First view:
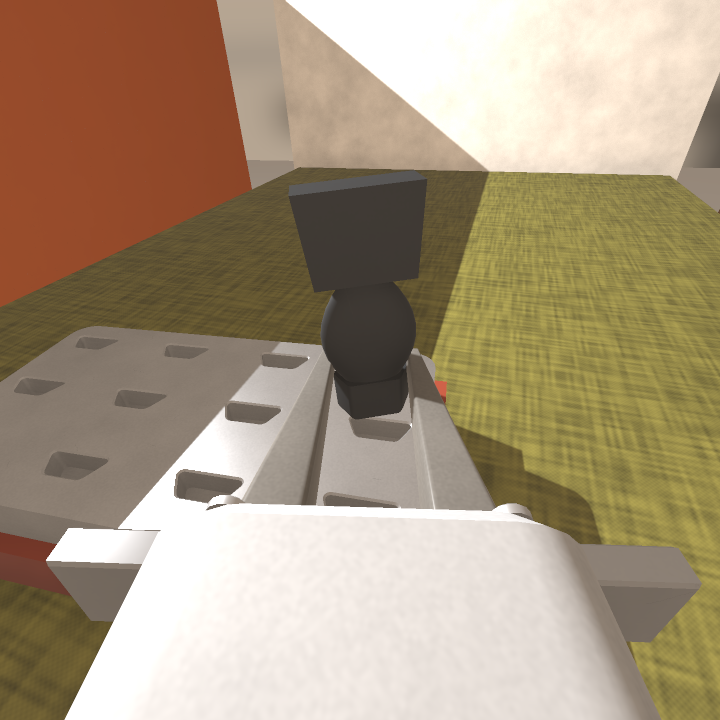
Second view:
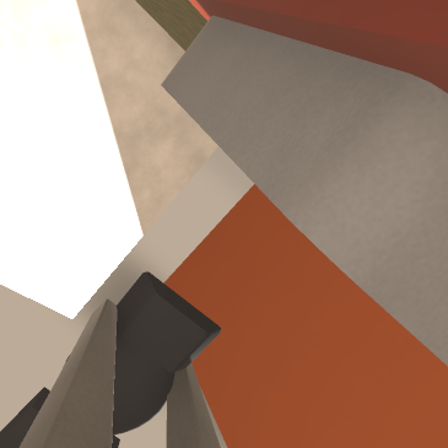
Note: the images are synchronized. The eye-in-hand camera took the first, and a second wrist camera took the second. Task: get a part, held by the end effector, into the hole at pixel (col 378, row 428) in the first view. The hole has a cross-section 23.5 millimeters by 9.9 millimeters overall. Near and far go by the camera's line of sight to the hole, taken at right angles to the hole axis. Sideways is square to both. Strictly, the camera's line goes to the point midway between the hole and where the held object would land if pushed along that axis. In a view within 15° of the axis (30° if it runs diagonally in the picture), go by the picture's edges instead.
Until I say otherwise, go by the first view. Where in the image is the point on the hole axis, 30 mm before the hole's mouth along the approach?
[377, 364]

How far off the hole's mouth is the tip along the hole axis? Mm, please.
27.6 mm

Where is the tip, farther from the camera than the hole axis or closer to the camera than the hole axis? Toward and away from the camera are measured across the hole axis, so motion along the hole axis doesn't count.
closer

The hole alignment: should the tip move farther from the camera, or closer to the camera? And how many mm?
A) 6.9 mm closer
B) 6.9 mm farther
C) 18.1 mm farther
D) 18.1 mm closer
C

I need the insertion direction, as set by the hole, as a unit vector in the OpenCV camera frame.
[0.04, 0.81, 0.59]

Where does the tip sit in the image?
[375, 407]

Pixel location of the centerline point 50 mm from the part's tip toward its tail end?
[360, 242]

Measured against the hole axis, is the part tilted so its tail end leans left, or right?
left

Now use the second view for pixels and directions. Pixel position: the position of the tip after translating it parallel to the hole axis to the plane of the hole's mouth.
[281, 204]

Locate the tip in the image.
[183, 306]

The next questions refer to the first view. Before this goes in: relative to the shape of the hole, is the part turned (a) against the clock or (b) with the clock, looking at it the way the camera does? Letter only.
a

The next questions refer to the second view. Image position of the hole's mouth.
[258, 179]

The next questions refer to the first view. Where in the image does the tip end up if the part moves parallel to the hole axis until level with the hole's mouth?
[376, 467]

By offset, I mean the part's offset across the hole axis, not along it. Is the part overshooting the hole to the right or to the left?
left

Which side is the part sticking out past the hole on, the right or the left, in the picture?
left

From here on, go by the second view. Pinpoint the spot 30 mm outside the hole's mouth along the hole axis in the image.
[168, 277]

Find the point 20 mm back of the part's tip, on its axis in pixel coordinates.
[128, 368]
